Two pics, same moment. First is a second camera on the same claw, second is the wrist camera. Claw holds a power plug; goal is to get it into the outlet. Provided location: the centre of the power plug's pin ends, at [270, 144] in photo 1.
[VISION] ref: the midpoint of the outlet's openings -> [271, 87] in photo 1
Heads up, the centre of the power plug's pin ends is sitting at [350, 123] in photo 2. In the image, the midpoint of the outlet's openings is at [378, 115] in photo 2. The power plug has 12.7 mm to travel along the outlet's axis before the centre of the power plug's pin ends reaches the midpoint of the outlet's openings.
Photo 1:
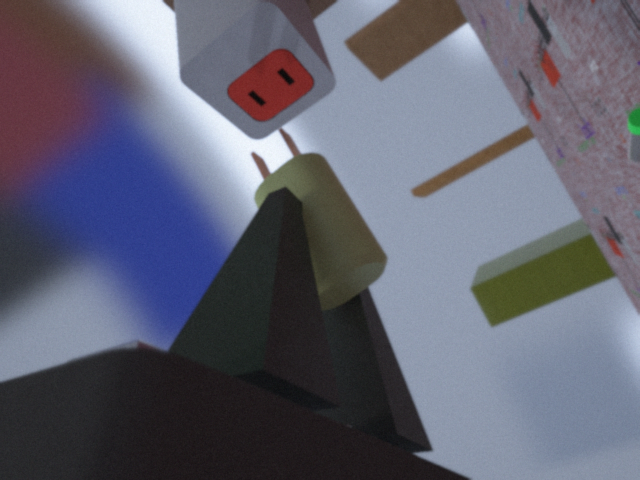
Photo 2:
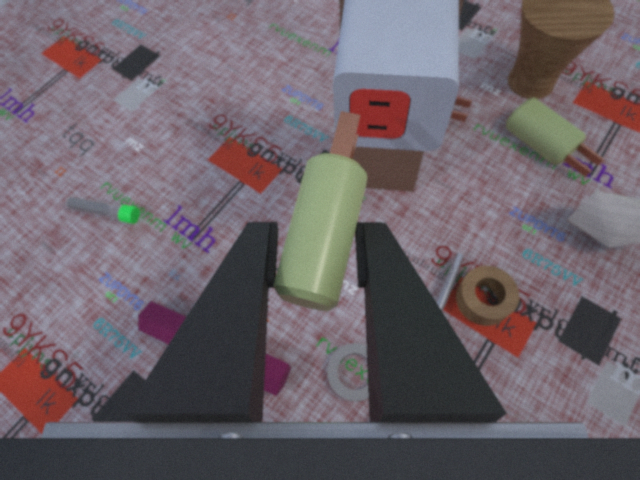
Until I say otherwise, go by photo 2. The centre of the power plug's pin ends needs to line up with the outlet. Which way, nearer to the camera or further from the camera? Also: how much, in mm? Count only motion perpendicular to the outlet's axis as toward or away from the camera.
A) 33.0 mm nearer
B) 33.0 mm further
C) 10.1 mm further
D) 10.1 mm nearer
C
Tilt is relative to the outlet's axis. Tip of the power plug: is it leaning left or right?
Right.
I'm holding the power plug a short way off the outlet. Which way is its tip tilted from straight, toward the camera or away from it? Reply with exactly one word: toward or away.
toward
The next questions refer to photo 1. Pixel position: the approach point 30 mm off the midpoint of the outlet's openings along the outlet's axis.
[286, 149]
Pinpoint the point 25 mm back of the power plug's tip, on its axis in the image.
[298, 195]
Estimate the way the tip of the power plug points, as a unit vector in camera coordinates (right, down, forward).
[-0.42, -0.76, 0.50]
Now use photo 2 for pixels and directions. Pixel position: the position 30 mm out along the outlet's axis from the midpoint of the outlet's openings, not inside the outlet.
[372, 186]
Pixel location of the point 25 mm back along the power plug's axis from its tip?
[332, 192]
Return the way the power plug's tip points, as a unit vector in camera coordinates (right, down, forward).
[0.24, -0.94, 0.24]
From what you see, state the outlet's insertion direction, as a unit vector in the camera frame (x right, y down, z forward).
[0.12, -0.90, 0.42]
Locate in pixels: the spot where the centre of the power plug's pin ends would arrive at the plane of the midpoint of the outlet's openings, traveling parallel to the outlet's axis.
[353, 94]
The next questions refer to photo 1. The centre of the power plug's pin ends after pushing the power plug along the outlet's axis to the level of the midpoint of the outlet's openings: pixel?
[264, 119]
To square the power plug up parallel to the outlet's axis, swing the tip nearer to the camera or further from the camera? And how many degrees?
2 degrees further
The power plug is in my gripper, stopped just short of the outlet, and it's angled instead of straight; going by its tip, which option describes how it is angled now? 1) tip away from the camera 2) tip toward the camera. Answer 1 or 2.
2
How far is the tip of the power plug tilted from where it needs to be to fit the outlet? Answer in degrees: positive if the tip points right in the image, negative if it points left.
-12°
